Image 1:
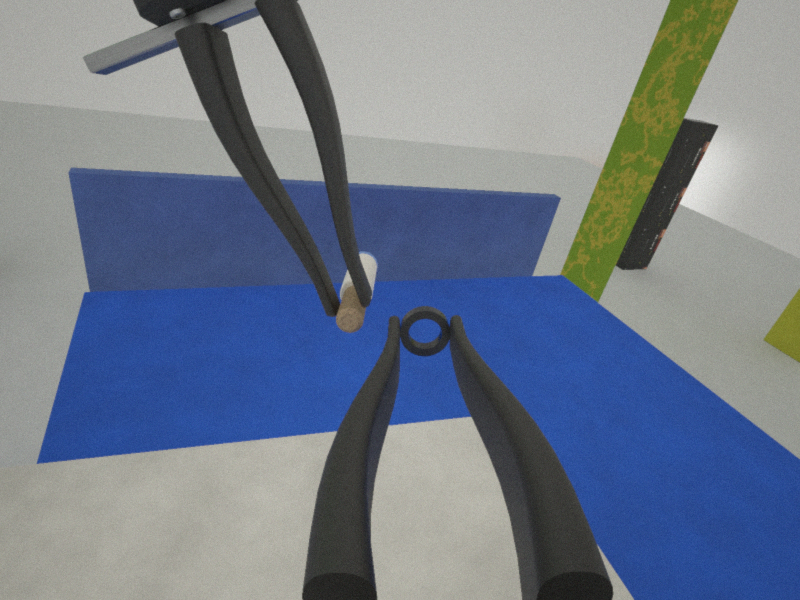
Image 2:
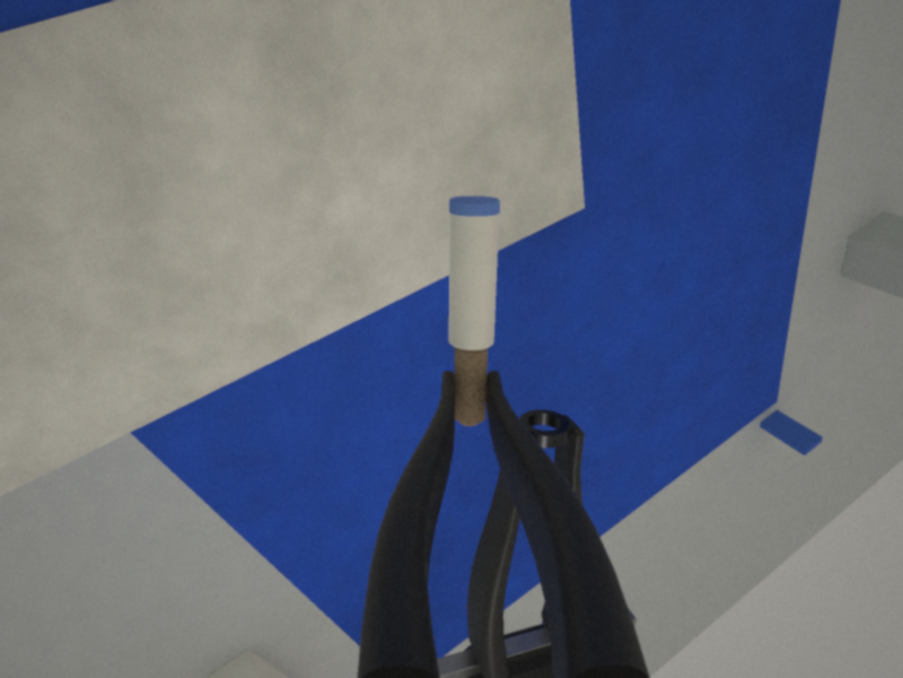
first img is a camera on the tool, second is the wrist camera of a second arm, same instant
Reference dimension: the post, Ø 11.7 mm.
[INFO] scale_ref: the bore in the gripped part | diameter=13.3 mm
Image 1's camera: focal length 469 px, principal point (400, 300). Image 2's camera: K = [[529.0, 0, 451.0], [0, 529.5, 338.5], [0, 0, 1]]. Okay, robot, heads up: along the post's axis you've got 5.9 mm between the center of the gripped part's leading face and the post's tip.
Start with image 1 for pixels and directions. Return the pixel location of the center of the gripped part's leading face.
(424, 328)

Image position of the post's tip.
(349, 322)

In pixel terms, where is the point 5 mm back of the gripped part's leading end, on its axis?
(425, 333)

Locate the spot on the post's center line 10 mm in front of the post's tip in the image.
(346, 332)

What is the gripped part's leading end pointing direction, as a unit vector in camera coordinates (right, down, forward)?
[0.00, -0.37, 0.93]

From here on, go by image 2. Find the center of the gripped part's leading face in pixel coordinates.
(544, 421)

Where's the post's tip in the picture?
(469, 420)

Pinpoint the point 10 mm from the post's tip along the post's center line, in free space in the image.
(468, 444)

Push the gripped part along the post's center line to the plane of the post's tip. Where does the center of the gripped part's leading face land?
(545, 408)

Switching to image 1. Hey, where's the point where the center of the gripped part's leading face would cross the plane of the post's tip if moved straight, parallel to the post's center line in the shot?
(423, 322)

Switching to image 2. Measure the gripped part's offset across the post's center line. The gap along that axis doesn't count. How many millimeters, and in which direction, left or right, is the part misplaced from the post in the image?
28 mm, right

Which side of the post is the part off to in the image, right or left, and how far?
Right, 28 mm

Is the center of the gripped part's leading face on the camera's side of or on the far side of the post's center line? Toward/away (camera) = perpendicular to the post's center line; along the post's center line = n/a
far side

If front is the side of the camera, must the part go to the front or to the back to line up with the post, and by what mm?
To the front, 14 mm.

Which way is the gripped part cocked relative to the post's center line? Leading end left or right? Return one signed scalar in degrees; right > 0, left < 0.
0
